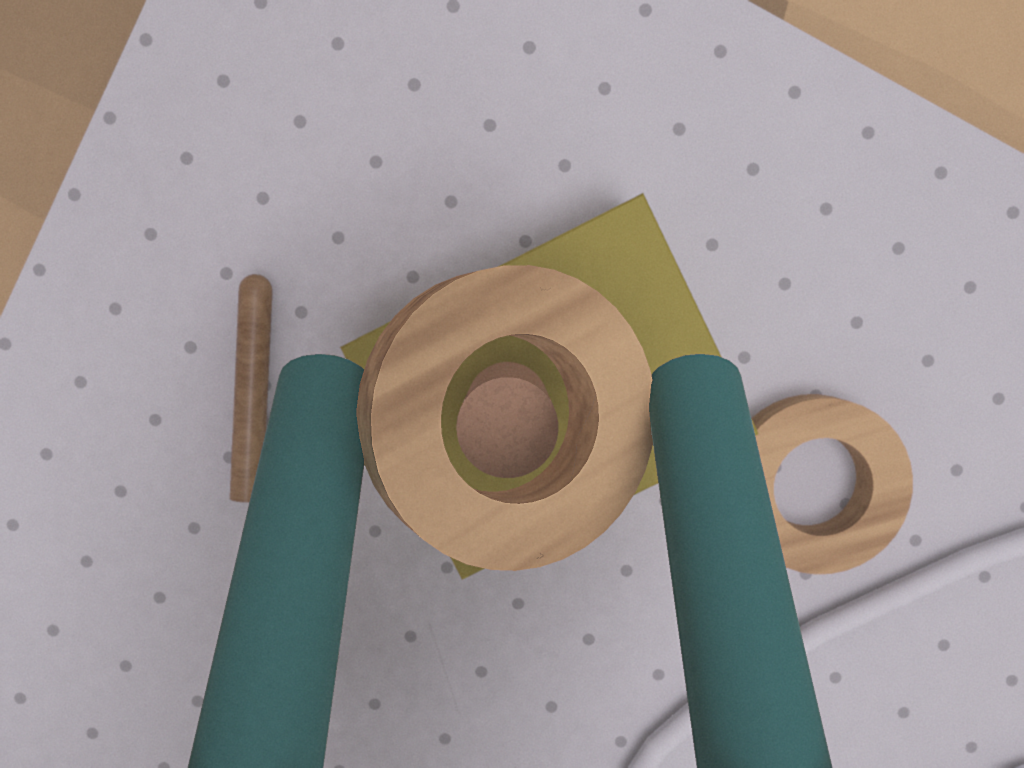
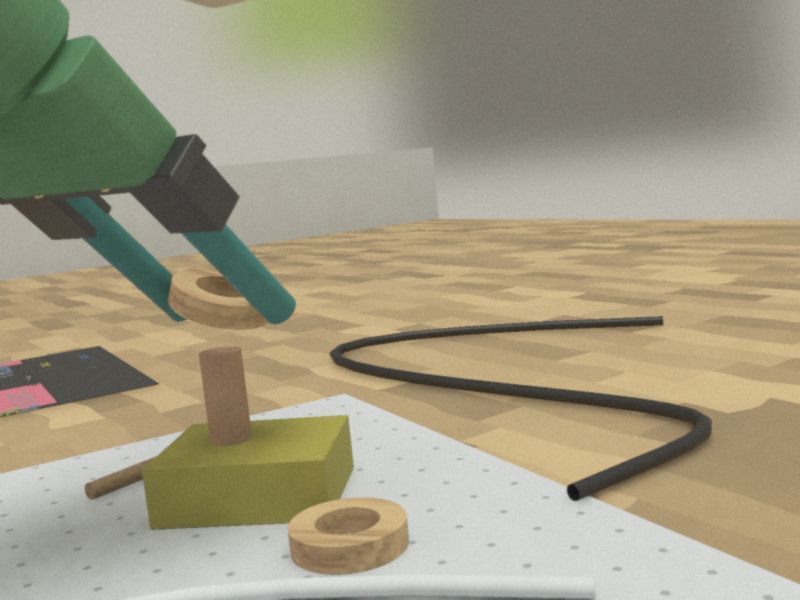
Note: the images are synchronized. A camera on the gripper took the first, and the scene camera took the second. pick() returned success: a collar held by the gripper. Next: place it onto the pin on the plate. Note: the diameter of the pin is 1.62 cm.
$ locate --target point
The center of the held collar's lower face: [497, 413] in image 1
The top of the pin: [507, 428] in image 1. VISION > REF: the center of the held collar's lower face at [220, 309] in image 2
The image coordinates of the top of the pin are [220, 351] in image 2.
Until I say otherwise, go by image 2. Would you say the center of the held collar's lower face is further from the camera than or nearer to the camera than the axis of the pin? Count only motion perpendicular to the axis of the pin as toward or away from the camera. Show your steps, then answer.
Leading end at [220, 309], pin at [220, 351]
Gap along the axis ≈ 15.6 mm
Pushed straight on, it lands at [225, 348]
Its miss has a component of 2.0 px further from the camera
Scale that way ≈ 0.48 px/mm
Offset = 2.0 / 0.48 = 4.2 mm
Answer: Further

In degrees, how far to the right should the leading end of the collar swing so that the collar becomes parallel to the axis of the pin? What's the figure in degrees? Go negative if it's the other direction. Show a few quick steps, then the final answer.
Leading end at [220, 309]
10 mm back along its center line: [224, 285]
If it were straight, that would be at [217, 283]
The difference has a component of 7.4 px to the right
At about 2.65 px/mm, that's 7.4 / 2.65 = 2.8 mm
Its tail end leans asin(2.8 / 10) = 16° that way, so its leading end points to the left
Answer: 16

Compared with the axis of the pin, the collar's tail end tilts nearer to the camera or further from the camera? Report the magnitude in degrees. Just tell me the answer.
Nearer, 14°
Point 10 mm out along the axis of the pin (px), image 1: [507, 438]
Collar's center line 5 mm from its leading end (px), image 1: [510, 416]
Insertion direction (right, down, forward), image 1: [0.00, -0.10, 0.99]
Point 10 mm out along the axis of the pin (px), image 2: [216, 325]
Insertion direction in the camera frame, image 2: [0.09, 0.98, 0.16]
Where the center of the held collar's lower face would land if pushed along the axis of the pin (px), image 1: [498, 400]
